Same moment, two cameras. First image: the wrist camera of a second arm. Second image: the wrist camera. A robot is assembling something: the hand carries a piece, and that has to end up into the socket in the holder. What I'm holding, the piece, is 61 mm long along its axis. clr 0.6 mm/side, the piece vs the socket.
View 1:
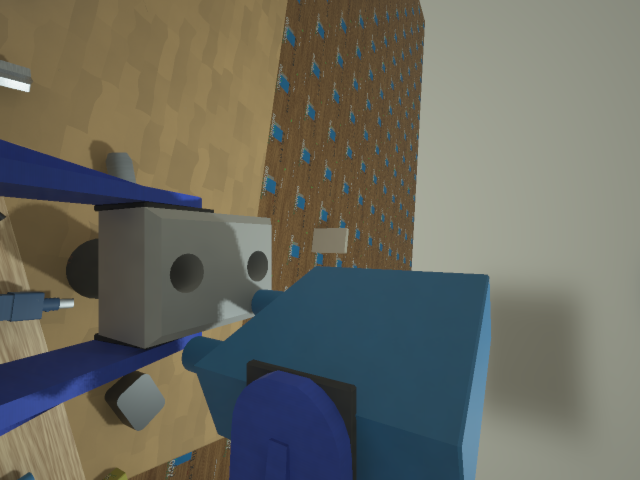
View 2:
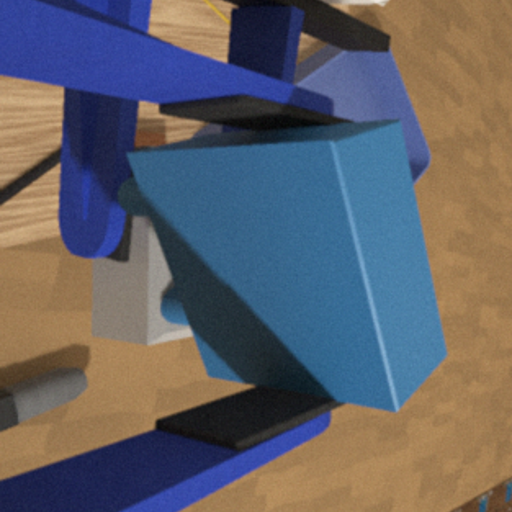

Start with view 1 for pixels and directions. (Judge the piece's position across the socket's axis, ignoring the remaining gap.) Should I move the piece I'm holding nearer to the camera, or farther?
I should move it nearer.

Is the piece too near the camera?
No

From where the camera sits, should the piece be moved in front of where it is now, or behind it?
in front

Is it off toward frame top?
No

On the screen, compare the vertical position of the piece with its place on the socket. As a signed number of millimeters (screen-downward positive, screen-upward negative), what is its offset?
+14.5 mm

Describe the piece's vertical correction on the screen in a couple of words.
Move it up

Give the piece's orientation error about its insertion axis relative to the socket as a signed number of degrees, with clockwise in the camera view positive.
-20°

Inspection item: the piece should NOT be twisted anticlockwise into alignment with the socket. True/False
True

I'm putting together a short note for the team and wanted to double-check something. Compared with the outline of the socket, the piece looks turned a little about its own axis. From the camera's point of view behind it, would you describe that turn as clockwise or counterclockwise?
Counterclockwise

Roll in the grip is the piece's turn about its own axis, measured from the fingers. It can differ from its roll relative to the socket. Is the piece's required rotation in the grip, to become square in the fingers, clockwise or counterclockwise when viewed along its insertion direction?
Clockwise

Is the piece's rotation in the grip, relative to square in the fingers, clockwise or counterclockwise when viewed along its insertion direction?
Counterclockwise

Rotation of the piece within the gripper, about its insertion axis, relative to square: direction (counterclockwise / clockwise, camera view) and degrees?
counterclockwise, 20°
